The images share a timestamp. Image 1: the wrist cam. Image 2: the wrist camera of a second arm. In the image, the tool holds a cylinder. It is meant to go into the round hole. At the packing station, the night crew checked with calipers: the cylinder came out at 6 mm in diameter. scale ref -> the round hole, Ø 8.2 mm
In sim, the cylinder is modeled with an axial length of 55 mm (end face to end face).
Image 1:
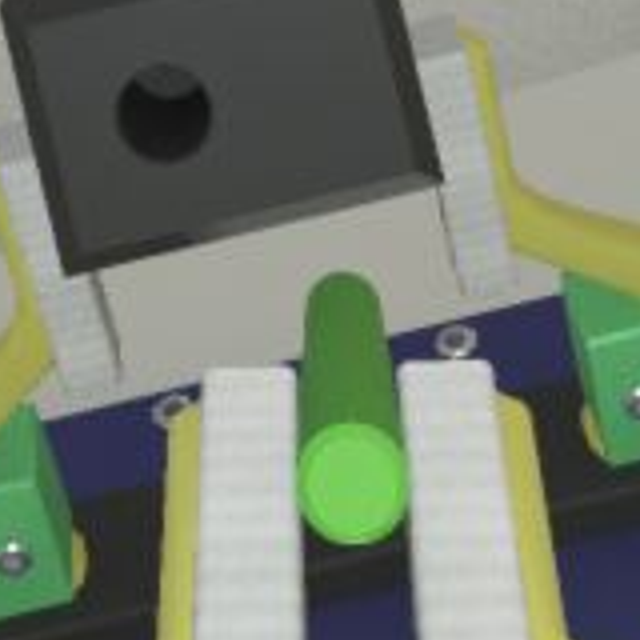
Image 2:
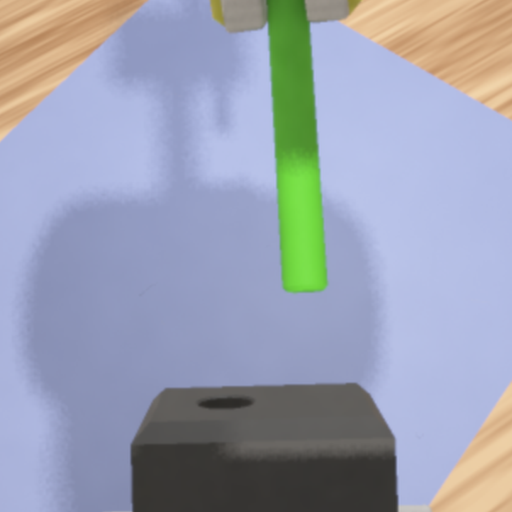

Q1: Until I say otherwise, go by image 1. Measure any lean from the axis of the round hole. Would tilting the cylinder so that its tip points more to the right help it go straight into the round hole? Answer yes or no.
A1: no
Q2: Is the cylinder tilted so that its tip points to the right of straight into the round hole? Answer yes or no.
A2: yes
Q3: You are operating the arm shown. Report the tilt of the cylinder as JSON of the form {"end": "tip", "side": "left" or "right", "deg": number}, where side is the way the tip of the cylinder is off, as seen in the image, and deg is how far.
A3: {"end": "tip", "side": "right", "deg": 2.6}
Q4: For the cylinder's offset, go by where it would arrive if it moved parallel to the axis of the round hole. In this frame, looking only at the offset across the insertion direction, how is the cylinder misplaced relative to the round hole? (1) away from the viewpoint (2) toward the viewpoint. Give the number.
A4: 1
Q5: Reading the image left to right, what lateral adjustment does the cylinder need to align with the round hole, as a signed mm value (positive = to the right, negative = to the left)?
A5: -14 mm
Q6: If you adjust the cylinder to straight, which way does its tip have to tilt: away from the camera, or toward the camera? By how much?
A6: Toward the camera, 10.0 degrees
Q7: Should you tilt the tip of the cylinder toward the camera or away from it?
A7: toward
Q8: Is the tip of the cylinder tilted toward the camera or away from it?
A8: away
